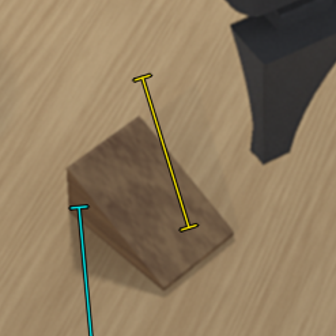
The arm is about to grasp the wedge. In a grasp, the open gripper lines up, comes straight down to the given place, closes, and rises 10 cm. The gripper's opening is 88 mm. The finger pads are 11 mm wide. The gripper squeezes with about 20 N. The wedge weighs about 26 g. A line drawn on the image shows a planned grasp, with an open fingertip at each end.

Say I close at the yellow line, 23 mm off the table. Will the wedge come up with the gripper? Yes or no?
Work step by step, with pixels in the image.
Open fingertips: [142, 77] and [188, 227]
Way in: clear.
The fingers overlap it by 5 mm from their tips.
They meet a corner or a slope.
That's too steep for friction to hold.
Answer: No
